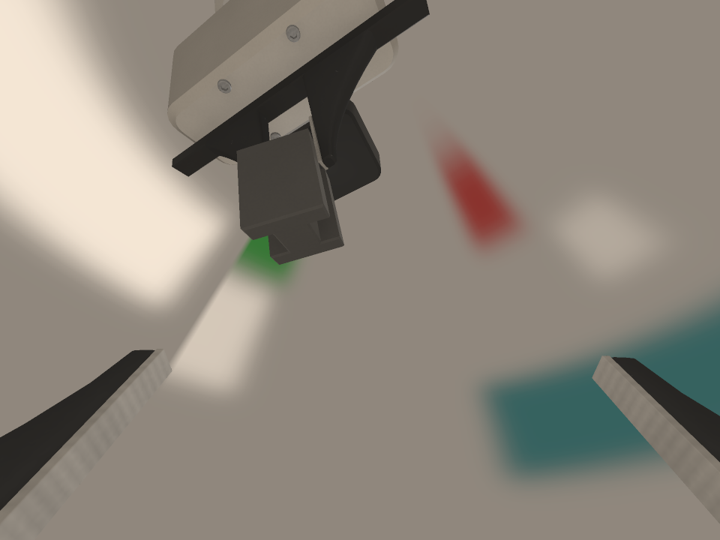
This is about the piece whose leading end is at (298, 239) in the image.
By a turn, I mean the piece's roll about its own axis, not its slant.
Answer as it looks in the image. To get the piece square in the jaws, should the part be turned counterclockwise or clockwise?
counterclockwise
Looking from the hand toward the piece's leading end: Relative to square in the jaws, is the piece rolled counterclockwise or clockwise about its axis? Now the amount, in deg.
16° counterclockwise
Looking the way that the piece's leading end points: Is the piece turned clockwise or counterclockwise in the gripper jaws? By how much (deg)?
16° counterclockwise
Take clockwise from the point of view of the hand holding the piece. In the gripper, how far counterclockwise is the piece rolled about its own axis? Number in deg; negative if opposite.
16
